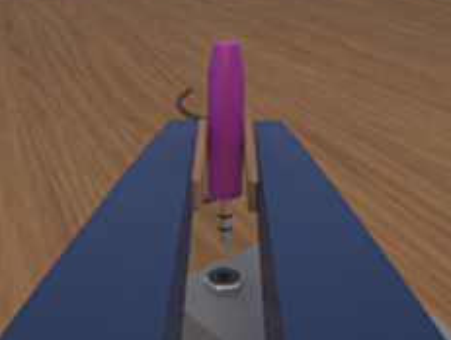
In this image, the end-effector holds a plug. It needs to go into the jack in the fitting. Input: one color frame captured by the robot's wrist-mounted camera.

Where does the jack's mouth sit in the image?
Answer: (224, 276)
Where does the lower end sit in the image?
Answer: (224, 243)
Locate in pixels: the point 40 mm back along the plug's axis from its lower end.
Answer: (225, 84)
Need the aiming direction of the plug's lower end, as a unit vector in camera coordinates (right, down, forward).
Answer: [0.00, 0.93, 0.36]
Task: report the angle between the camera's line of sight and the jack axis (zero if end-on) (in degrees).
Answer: 55 deg
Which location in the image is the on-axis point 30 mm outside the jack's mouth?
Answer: (225, 165)
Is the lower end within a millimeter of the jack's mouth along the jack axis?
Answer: no
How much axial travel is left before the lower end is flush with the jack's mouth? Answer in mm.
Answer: 8 mm
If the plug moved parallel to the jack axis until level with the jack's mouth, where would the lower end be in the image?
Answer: (224, 269)
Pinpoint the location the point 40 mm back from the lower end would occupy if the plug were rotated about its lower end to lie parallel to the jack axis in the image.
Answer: (225, 84)
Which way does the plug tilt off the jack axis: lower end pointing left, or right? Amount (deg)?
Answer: 0 deg
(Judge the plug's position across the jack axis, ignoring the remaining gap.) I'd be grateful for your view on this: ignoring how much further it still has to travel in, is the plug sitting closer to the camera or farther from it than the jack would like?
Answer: farther
